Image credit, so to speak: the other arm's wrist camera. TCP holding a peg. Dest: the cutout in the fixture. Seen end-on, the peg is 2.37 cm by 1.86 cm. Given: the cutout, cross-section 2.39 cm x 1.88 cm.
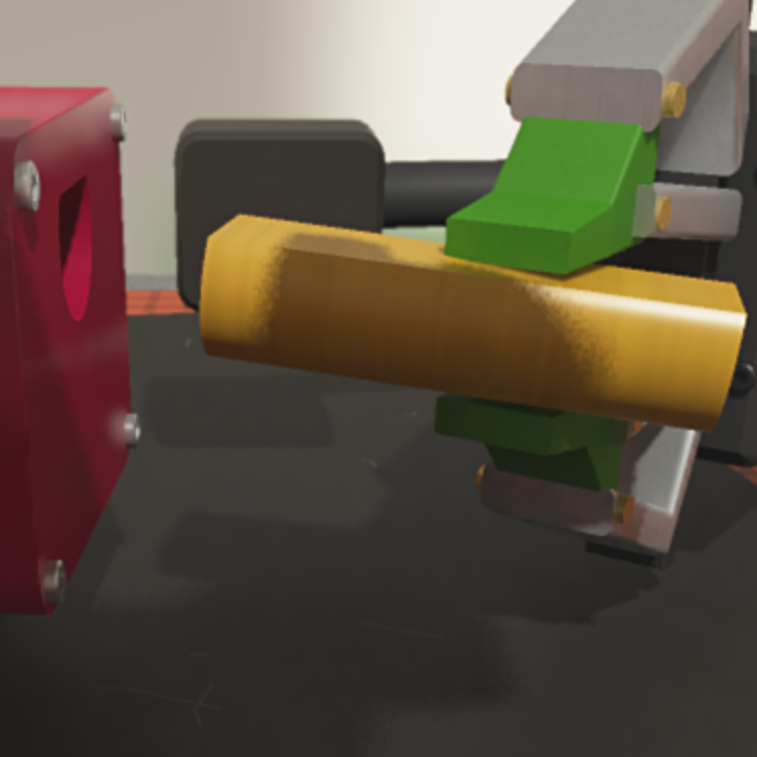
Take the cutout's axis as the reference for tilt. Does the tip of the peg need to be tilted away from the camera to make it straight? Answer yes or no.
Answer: no
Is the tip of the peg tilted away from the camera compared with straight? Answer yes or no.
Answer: yes
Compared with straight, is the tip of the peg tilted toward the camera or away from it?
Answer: The tip is tilted 7° away from the camera.
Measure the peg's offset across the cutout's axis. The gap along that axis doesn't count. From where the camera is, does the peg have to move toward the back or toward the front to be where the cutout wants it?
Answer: front
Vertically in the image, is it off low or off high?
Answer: Low
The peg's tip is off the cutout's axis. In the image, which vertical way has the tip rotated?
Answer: Up
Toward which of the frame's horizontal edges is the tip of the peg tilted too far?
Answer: Toward the top edge
